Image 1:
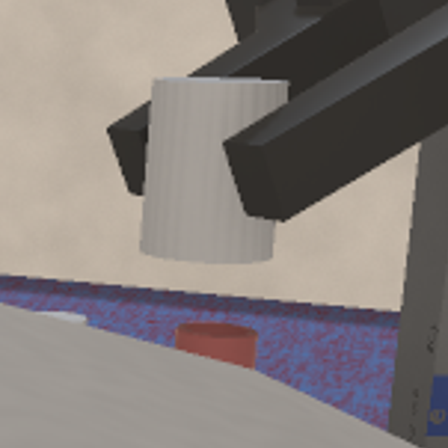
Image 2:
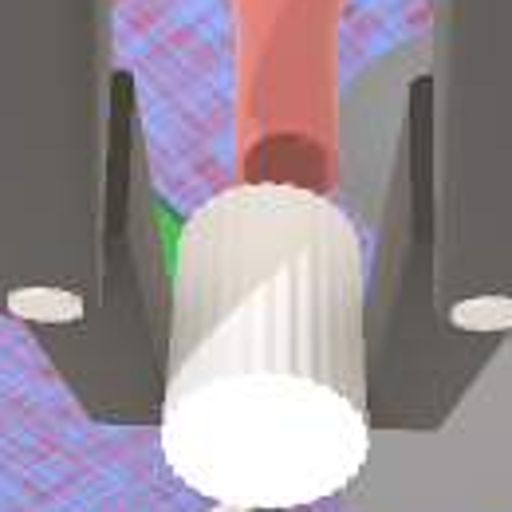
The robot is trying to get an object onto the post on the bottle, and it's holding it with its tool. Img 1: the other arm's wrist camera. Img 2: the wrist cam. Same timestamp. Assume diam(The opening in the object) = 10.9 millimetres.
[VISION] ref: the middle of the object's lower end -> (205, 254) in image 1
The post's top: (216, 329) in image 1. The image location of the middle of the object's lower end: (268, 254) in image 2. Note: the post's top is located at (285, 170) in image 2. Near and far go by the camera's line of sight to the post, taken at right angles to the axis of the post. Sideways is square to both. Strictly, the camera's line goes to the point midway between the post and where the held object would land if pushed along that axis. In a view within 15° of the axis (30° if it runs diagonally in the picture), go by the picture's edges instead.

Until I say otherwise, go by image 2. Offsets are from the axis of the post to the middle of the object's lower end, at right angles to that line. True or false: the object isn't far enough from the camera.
False
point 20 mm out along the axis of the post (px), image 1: (229, 182)
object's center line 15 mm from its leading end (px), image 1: (214, 142)
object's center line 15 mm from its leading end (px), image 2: (266, 371)
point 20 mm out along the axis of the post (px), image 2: (284, 314)
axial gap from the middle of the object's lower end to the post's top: 10.2 mm
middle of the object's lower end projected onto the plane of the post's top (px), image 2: (270, 184)
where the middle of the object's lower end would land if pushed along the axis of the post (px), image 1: (198, 327)
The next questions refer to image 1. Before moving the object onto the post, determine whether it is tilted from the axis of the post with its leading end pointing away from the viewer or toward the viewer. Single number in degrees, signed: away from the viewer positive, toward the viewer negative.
0
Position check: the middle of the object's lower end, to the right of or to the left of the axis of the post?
left
